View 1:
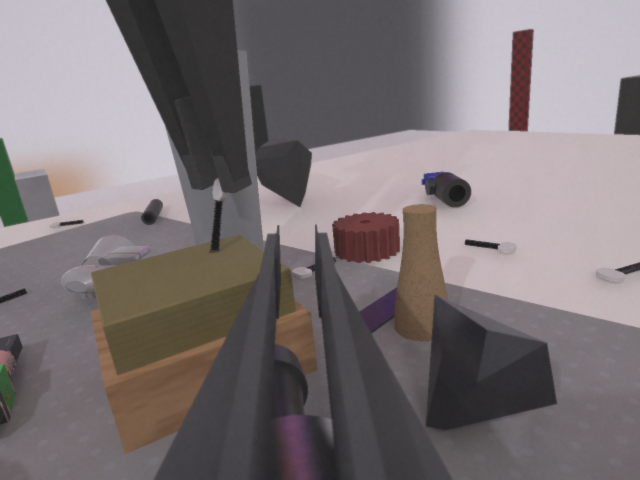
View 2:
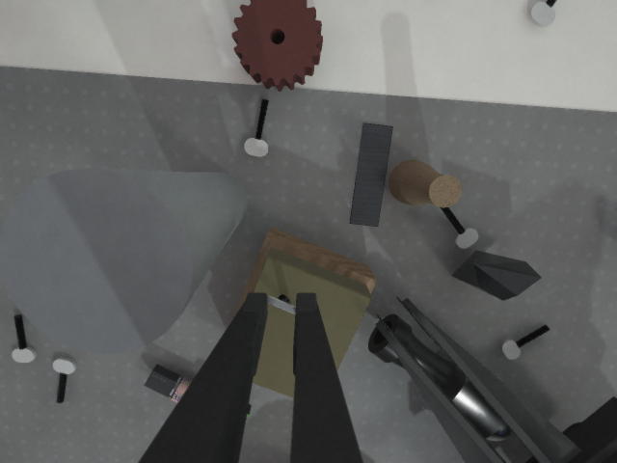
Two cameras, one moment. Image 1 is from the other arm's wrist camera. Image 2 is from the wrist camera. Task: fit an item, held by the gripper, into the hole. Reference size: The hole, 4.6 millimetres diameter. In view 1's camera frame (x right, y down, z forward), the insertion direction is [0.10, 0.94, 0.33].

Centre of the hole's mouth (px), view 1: (214, 251)
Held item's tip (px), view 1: (214, 250)
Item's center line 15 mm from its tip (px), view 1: (217, 214)
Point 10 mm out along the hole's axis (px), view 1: (210, 228)
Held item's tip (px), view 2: (286, 302)
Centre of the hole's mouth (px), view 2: (282, 299)
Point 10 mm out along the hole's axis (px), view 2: (281, 307)
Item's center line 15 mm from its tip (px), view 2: (283, 303)
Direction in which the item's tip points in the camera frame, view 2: [0.02, 0.15, 0.99]
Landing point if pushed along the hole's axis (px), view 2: (286, 301)
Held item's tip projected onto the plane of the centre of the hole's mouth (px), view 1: (215, 252)
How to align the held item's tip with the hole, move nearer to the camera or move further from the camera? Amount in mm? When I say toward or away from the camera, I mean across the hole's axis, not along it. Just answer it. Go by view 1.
Further, 2.1 mm
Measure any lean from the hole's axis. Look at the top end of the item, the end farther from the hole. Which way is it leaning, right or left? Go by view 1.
Right
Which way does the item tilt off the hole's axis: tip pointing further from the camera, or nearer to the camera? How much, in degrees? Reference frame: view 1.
Nearer, 13°
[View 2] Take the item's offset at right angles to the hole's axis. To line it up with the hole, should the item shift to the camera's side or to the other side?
the camera's side
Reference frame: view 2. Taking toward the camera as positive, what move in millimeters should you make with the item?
0.8 mm
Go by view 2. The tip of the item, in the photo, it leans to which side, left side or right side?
right
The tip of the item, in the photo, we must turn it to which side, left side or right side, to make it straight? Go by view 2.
left
